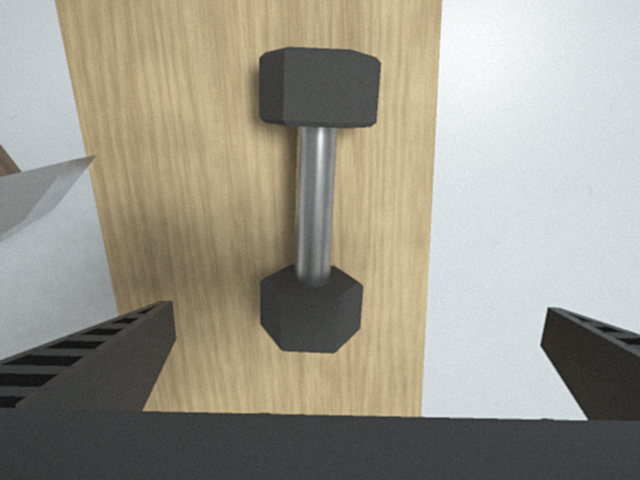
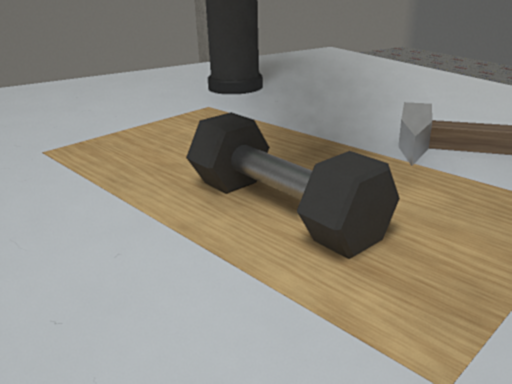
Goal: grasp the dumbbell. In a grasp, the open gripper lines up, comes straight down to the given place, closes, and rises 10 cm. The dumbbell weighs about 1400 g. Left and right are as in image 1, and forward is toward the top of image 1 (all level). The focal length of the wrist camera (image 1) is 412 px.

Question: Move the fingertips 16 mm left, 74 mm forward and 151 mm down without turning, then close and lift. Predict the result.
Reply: It swings in the fingers, since they grip too far from its center of mass.

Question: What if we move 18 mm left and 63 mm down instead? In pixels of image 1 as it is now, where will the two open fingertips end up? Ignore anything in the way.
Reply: [184, 249] and [429, 253]

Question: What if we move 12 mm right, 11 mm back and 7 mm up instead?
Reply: [212, 365] and [592, 372]

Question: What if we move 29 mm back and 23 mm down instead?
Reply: [205, 358] and [498, 364]

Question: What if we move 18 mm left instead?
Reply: [112, 319] and [480, 326]

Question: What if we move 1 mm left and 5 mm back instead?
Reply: [172, 335] and [537, 341]

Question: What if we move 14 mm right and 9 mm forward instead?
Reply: [219, 293] and [597, 299]

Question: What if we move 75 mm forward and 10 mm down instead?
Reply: [157, 45] and [572, 49]

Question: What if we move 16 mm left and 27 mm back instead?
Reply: [134, 396] and [478, 403]
